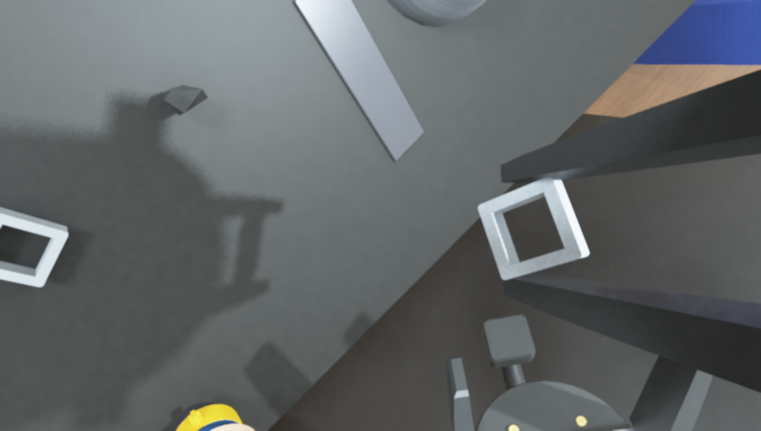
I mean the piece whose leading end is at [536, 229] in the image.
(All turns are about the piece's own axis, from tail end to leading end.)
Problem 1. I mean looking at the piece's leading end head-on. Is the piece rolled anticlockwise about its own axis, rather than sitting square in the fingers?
no
